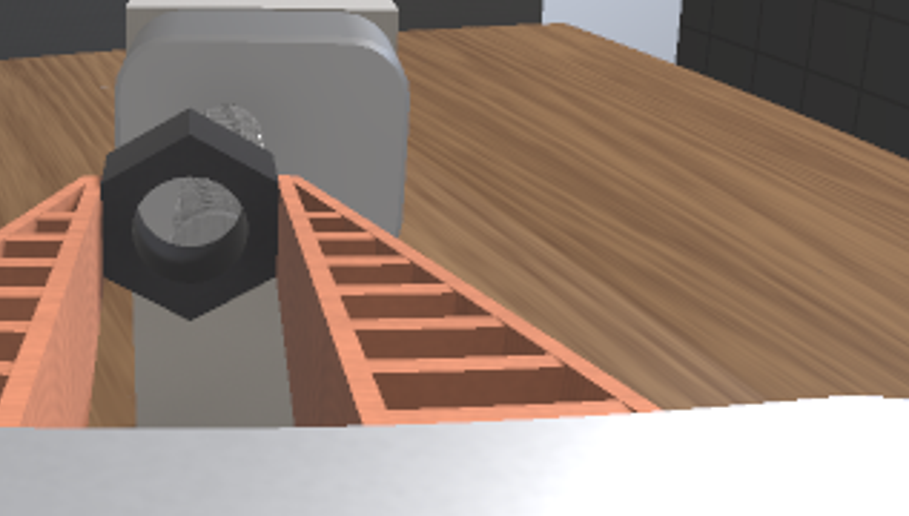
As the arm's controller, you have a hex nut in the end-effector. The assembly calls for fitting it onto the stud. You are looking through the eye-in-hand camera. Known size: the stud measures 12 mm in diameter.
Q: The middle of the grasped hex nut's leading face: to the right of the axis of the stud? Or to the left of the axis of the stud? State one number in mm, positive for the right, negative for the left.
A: -4.0
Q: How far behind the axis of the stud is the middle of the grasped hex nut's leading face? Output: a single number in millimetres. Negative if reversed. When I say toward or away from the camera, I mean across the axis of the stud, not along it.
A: -8.3
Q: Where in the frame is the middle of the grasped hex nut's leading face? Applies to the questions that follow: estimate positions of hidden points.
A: [190, 197]
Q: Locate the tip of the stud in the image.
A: [216, 255]
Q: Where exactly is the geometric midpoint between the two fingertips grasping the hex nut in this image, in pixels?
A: [190, 216]
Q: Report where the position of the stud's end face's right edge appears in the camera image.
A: [262, 261]
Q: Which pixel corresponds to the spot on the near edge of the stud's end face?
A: [221, 212]
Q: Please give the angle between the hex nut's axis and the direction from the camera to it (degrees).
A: 21
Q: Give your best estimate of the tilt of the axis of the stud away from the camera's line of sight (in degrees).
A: 24
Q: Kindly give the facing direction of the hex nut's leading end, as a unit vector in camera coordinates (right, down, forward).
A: [0.00, -0.35, 0.94]
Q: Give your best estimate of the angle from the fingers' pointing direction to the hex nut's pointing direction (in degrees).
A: 0
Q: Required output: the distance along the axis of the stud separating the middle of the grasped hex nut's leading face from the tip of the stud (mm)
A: 2.8
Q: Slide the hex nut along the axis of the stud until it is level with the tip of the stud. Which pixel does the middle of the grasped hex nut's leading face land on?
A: [191, 189]
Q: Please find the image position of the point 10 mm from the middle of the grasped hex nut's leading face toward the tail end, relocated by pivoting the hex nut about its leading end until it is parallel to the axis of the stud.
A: [184, 230]
